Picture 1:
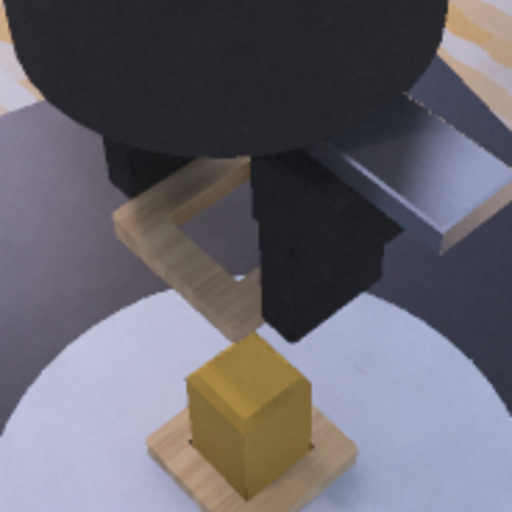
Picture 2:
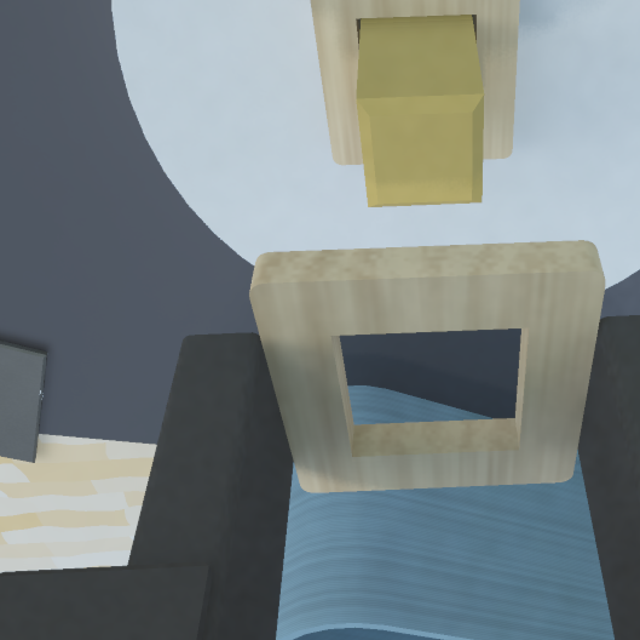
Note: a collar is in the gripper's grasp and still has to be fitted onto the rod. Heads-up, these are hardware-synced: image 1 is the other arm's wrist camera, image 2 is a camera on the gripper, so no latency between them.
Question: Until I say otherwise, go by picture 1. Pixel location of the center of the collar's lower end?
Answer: [244, 237]
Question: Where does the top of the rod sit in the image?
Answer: [248, 375]
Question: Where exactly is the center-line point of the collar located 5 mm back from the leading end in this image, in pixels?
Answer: [243, 220]
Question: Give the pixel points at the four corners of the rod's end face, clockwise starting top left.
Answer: [197, 373], [251, 333], [299, 377], [244, 420]
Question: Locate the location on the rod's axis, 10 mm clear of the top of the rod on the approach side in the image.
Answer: [247, 350]
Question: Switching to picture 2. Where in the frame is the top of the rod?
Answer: [423, 160]
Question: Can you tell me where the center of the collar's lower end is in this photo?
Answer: [432, 365]
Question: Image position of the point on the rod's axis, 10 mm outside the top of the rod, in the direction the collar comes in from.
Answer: [424, 194]
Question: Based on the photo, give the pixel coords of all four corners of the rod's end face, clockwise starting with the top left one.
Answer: [369, 116], [472, 112], [472, 200], [378, 204]
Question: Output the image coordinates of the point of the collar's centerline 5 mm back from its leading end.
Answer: [433, 394]
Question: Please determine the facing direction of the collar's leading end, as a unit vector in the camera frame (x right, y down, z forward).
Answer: [-0.04, -0.75, 0.66]
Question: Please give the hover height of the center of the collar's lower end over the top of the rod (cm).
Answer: 4.9 cm
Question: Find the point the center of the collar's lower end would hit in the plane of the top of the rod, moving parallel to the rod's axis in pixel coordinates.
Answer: [422, 156]
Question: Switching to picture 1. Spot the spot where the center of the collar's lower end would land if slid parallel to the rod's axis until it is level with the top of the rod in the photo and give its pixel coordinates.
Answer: [250, 373]
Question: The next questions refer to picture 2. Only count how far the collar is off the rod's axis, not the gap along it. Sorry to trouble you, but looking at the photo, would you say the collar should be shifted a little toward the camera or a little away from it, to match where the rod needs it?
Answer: away
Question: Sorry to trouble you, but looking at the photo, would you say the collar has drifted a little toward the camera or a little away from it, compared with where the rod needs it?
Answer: toward
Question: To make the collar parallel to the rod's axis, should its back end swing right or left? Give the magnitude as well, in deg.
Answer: 0°
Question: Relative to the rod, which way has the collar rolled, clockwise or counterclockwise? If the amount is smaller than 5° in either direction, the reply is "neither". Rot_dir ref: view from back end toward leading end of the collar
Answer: neither
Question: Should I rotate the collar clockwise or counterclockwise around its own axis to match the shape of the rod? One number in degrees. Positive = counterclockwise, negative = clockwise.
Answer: 0
